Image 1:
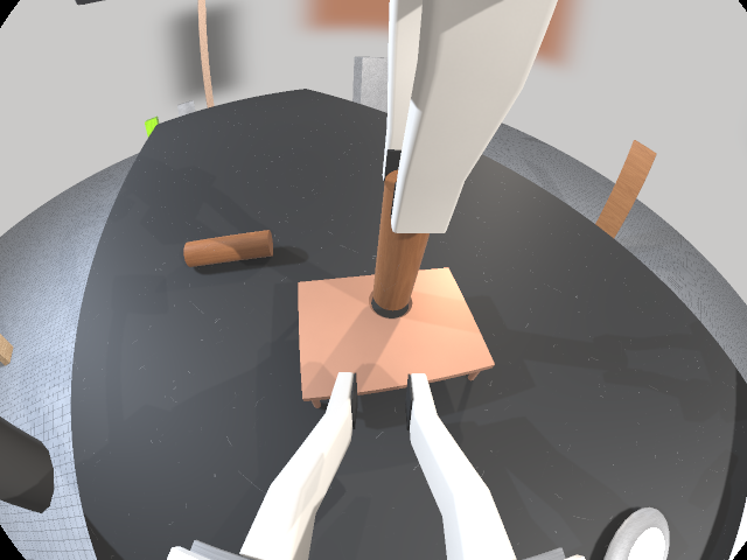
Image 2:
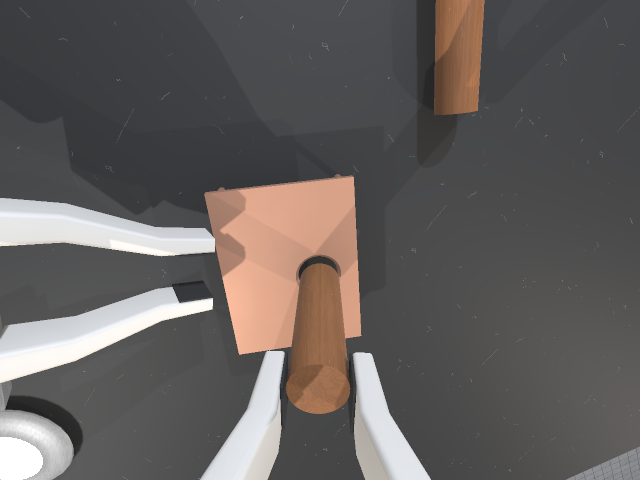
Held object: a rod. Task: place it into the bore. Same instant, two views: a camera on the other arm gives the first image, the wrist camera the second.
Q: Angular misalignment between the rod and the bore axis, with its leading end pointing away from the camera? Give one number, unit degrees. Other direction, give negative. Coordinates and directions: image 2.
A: 2
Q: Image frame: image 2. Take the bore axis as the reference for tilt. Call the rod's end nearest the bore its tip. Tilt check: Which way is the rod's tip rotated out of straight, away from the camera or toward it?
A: The tip is rotated 2° away from the camera.
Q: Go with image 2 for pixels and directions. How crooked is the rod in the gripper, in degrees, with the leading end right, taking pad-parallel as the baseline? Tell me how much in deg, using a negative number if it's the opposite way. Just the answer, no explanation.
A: 0
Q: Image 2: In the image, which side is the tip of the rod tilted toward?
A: Right
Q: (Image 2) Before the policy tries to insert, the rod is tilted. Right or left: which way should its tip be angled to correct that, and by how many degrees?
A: Left, 8 degrees
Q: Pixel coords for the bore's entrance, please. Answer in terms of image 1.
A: (390,301)
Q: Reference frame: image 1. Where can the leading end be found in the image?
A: (391,294)
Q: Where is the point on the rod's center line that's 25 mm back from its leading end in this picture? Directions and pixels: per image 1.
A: (396,272)
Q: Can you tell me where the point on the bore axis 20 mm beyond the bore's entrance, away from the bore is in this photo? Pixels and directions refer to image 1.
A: (393,282)
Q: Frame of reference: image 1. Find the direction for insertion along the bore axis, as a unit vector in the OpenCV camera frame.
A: [-0.06, 0.70, 0.71]
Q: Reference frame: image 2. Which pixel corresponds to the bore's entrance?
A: (318,275)
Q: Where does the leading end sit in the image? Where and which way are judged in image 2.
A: (319,281)
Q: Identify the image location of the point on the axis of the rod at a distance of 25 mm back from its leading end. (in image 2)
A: (319,301)
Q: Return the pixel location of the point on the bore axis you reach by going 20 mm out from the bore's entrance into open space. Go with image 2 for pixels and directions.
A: (322,290)
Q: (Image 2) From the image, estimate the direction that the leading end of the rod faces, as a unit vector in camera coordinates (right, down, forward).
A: [0.02, -0.35, 0.94]
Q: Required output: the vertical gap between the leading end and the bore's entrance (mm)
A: 8.1
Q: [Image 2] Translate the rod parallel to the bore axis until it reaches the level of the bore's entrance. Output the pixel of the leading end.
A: (318,275)
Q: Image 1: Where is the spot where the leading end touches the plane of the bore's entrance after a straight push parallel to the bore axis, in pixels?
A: (390,301)
